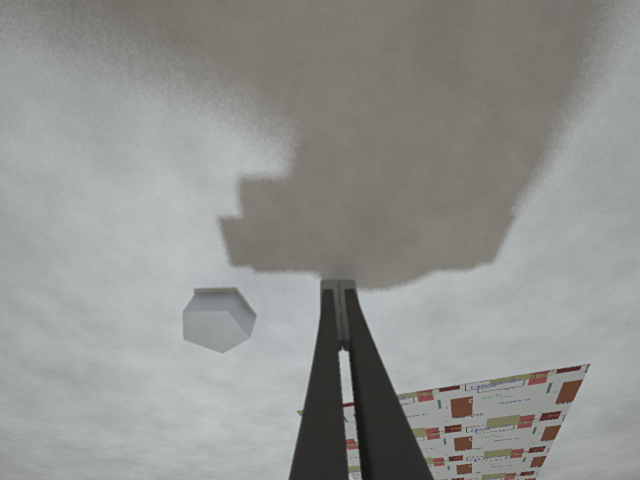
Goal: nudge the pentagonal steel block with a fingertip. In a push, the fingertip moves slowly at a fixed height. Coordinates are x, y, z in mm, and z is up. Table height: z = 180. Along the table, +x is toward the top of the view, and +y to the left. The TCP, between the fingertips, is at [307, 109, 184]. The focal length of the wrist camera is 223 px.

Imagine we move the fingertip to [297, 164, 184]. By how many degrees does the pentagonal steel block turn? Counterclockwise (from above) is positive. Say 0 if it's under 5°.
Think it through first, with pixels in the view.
The push goes from [337, 285] to [227, 300].
In the view, it goes mostly left.
The center of mass is at [218, 321]. Projected to the push's height, it's at [220, 317].
The push's line passes above the center of mass.
Pushing left, above the center of mass, turns it counterclockwise.
Answer: 27
